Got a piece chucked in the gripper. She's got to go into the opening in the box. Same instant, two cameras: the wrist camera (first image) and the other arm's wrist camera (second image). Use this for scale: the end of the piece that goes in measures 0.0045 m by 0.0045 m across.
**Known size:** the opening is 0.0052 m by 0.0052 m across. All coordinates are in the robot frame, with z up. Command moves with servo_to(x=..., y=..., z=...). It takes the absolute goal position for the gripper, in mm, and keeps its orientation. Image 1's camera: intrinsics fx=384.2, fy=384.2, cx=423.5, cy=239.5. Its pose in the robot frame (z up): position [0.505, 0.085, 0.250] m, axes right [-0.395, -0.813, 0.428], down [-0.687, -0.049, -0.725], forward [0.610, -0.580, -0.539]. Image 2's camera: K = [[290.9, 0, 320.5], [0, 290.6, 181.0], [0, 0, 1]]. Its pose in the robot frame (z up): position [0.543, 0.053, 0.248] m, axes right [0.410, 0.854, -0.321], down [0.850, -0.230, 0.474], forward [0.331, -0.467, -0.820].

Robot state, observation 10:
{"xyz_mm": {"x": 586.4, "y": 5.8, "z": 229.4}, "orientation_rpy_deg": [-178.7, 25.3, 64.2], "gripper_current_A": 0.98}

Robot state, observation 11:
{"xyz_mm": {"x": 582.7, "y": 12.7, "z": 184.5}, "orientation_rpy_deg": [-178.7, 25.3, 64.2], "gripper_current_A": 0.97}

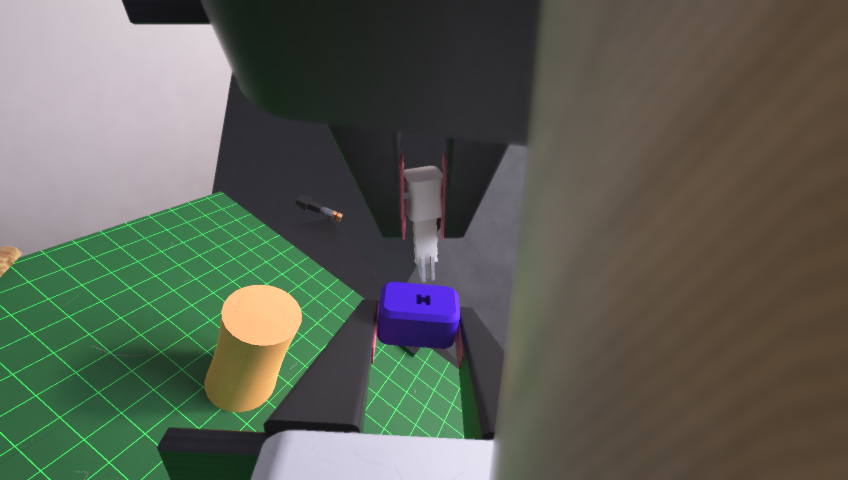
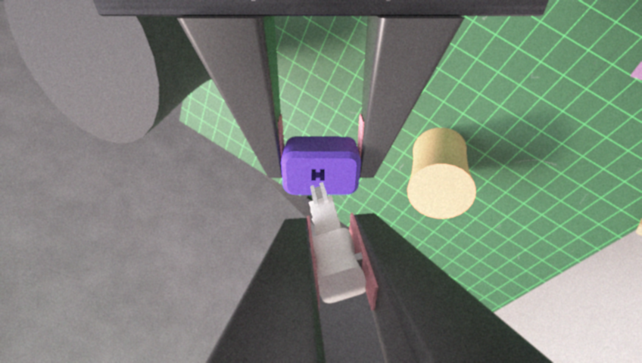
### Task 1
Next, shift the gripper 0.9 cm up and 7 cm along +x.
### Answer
servo_to(x=652.7, y=12.7, z=193.5)
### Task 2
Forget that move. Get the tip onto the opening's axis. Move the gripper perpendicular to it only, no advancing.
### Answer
servo_to(x=584.1, y=11.8, z=184.5)
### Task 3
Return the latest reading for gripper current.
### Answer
0.97 A
